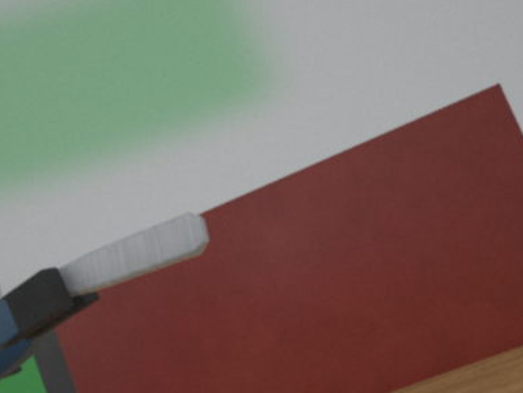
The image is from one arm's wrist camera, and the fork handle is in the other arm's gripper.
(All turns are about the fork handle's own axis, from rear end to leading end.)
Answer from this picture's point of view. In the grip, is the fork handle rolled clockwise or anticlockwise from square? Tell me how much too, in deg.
clockwise, 9 degrees
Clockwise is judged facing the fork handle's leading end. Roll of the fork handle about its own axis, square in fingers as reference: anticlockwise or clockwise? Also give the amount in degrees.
clockwise, 9 degrees
